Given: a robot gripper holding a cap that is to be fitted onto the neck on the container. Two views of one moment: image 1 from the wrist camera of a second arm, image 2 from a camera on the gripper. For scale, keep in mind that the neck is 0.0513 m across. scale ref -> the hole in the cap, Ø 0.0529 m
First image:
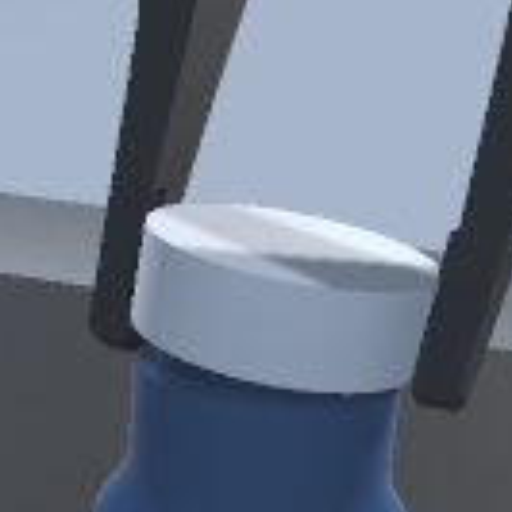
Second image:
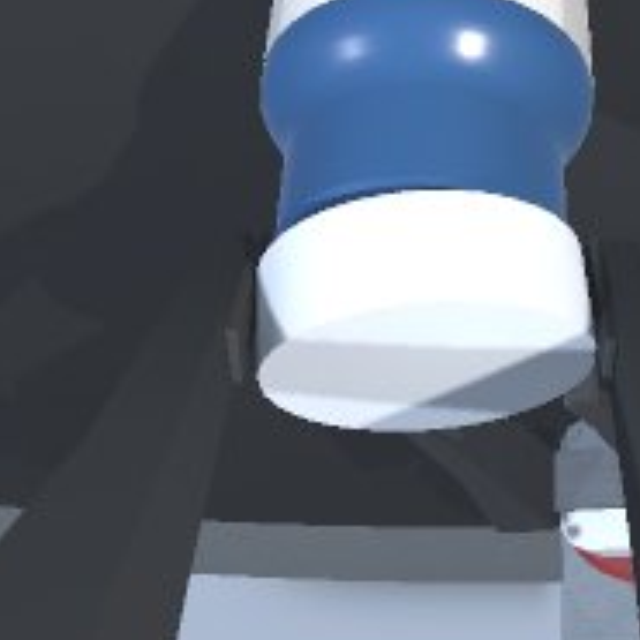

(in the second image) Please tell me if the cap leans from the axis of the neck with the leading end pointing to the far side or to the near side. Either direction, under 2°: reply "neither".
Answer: neither
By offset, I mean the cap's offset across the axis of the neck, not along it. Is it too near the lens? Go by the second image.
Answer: Yes
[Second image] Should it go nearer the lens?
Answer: No
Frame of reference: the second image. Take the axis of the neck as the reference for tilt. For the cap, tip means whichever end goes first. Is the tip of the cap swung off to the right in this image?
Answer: No.
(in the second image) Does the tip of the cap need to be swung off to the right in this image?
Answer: Yes.
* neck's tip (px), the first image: (268, 362)
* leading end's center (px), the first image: (274, 339)
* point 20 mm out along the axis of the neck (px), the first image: (278, 257)
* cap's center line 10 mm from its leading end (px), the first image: (284, 289)
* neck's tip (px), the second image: (420, 260)
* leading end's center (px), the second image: (419, 274)
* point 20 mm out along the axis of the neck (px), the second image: (416, 365)
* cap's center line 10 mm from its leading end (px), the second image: (424, 327)
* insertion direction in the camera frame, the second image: [0.01, -0.85, 0.53]
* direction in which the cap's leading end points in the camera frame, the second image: [-0.09, -0.85, 0.52]
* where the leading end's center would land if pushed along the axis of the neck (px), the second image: (420, 253)
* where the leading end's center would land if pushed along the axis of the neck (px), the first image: (272, 359)
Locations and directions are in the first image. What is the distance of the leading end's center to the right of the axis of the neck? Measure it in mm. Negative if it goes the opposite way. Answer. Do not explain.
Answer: 0.8
